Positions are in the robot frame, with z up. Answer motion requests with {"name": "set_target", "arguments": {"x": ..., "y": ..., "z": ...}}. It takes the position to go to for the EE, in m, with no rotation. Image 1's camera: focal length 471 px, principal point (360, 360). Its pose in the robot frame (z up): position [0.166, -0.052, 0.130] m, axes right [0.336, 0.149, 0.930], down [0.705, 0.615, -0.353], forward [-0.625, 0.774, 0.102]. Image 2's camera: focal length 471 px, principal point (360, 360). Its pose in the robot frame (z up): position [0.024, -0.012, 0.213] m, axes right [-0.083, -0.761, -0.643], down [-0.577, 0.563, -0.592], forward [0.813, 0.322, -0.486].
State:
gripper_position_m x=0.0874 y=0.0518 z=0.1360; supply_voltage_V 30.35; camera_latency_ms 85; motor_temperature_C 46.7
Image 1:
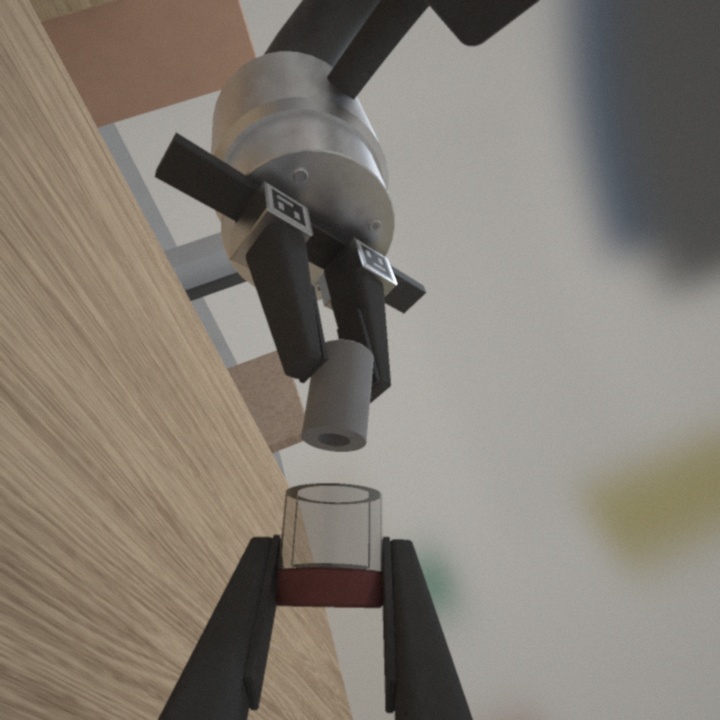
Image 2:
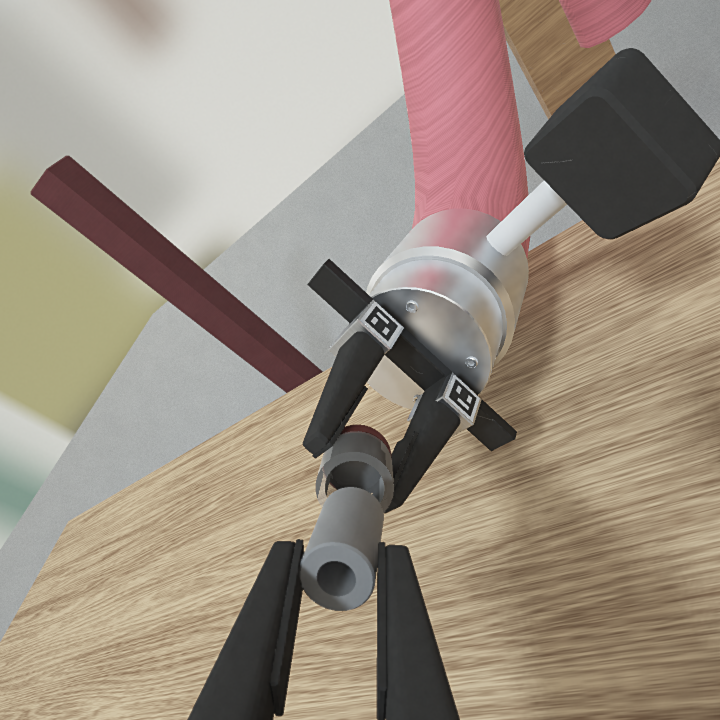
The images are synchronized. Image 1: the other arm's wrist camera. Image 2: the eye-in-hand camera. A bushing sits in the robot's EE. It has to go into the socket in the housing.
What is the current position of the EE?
x=0.0874 y=0.0518 z=0.1360
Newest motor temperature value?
46.7 C
